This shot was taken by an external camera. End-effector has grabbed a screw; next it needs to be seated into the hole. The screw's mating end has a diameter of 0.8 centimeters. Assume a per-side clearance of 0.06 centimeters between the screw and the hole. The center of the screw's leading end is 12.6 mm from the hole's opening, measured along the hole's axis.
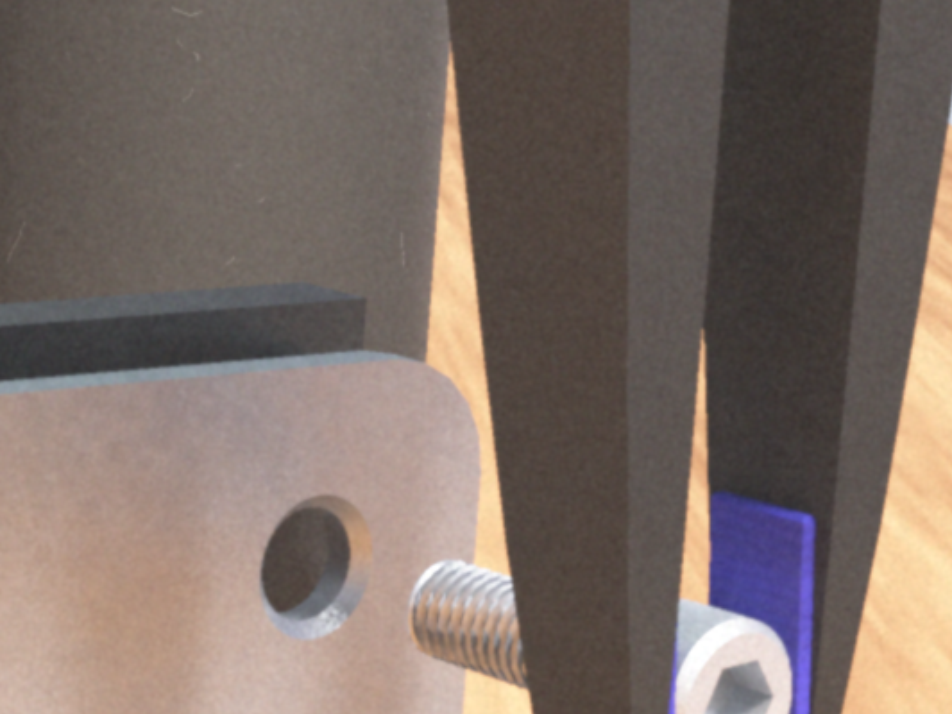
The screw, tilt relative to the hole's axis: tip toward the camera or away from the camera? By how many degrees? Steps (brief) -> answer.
If it were straight, the screw would be seen about 45° from end-on
It's seen about 45° from end-on
Its rear end leans 45 - 45 = 0°
Answer: 0 degrees
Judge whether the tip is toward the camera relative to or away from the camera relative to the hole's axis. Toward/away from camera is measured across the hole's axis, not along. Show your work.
Tip at (441, 607), hole at (316, 567)
Gap along the axis ≈ 12.6 mm
Pushed straight in, it lands at (335, 573)
Its miss has a component of 20.3 px away from the camera
Scale that way ≈ 9.23 px/mm
Offset = 20.3 / 9.23 = 2.2 mm
Answer: away
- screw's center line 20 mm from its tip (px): (623, 667)
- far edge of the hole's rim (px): (356, 580)
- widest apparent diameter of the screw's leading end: 99 px
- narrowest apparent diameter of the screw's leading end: 70 px
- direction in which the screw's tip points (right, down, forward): [-0.61, -0.20, 0.77]
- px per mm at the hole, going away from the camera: 9.3
